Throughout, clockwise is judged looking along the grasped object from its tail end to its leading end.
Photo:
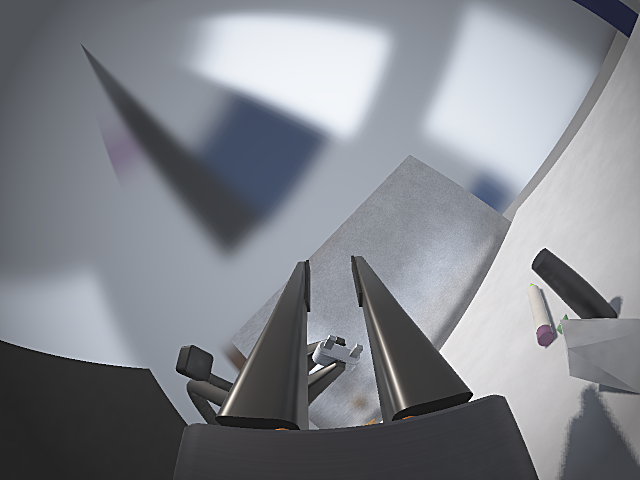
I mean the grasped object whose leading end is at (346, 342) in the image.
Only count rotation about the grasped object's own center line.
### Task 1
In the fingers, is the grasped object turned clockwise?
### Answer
No
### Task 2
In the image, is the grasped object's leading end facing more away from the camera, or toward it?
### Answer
Toward
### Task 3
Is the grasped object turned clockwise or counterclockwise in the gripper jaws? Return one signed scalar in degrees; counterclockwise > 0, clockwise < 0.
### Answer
+13
